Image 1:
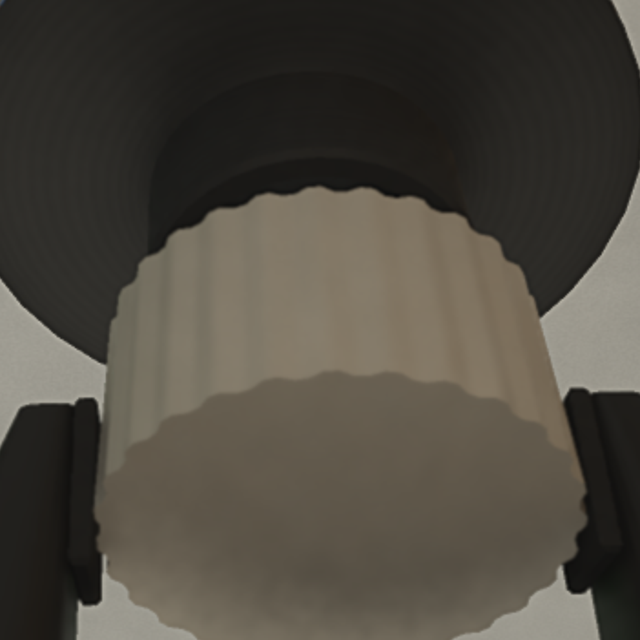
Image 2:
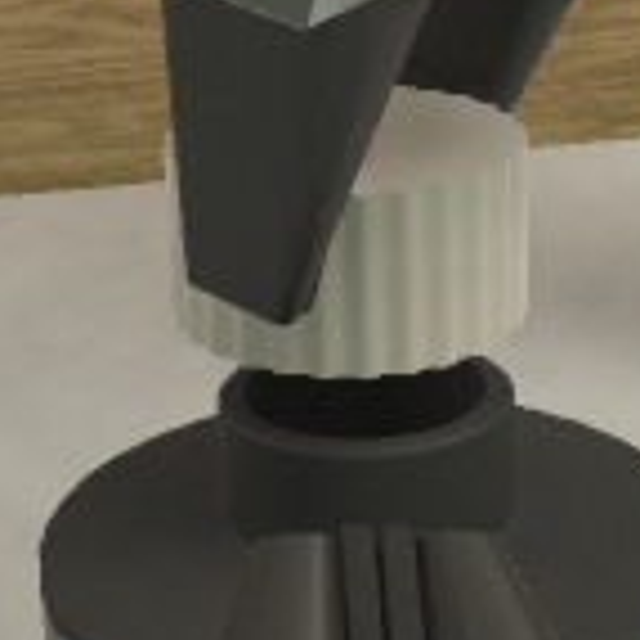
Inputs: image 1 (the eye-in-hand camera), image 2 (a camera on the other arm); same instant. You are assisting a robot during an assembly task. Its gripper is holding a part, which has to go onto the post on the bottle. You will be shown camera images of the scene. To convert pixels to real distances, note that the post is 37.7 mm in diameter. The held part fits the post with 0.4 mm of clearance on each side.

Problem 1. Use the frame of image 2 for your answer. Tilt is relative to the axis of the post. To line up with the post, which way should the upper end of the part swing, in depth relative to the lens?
Away from the lens
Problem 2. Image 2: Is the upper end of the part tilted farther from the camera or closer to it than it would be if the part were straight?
closer
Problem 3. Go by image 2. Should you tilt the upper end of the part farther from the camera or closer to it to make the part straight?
farther
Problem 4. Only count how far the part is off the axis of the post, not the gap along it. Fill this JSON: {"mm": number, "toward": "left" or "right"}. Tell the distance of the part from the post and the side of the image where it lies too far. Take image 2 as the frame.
{"mm": 1, "toward": "left"}
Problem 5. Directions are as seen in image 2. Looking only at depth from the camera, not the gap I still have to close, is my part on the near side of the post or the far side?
It's on the far side.
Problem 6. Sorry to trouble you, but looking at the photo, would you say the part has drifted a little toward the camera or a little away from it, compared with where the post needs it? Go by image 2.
away
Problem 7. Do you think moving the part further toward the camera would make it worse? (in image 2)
No
